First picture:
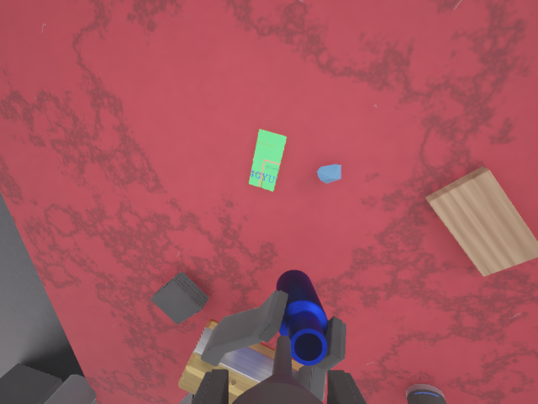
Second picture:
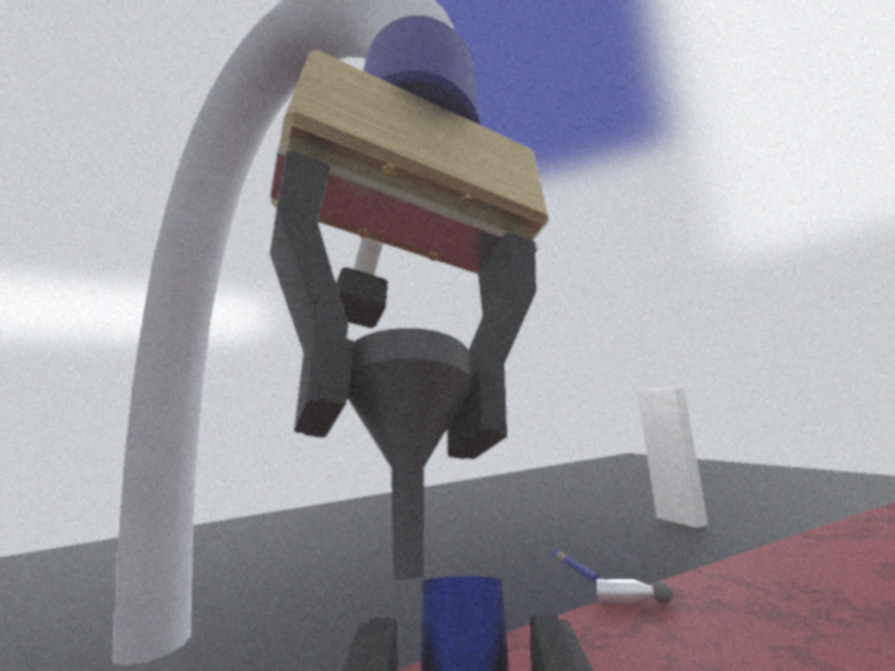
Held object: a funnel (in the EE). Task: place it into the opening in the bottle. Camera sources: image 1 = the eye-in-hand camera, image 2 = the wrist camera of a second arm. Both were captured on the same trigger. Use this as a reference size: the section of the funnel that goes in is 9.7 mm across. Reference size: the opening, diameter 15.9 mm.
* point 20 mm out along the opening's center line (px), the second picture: (459, 501)
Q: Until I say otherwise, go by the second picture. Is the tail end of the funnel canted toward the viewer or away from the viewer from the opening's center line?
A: toward
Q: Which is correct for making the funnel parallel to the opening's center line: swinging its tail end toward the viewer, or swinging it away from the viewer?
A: away
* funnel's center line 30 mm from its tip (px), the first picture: (281, 385)
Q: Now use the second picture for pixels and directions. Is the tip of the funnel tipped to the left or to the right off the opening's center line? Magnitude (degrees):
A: right, 2 degrees
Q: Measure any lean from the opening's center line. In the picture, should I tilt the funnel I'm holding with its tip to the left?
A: Yes
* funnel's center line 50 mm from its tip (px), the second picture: (407, 395)
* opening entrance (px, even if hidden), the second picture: (461, 581)
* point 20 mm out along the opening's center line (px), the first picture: (314, 371)
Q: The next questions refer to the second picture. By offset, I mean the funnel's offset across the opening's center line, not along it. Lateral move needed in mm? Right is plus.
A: 13.8 mm
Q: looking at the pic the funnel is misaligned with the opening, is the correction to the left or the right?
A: to the right
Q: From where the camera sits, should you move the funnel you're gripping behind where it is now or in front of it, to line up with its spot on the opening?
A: Behind
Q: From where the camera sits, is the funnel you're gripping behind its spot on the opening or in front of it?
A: In front
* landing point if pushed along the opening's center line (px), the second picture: (408, 580)
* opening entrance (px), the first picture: (308, 347)
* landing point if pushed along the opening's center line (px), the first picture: (283, 341)
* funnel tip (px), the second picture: (408, 578)
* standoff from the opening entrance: 0.5 mm
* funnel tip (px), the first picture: (283, 341)
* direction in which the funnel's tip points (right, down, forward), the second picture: [0.05, 0.86, -0.50]
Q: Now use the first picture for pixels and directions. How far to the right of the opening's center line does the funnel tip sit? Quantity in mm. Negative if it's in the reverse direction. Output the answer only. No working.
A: -13.0
